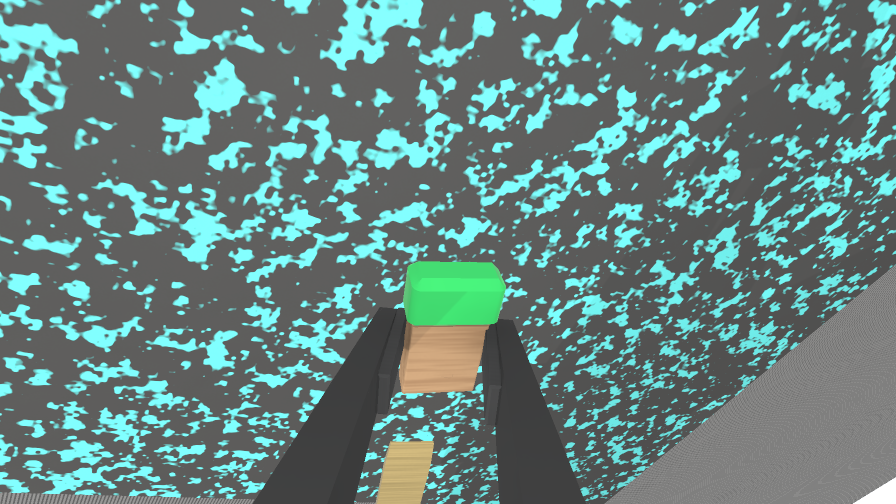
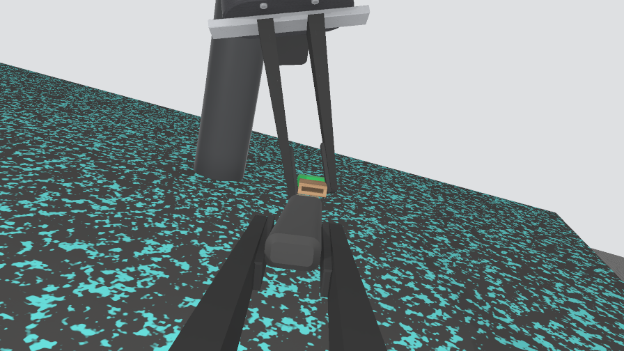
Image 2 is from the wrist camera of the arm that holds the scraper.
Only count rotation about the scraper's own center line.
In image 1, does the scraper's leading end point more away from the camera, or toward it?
toward

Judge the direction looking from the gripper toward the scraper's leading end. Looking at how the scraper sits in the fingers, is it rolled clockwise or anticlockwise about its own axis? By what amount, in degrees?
0 deg

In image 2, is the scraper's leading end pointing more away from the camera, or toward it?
away
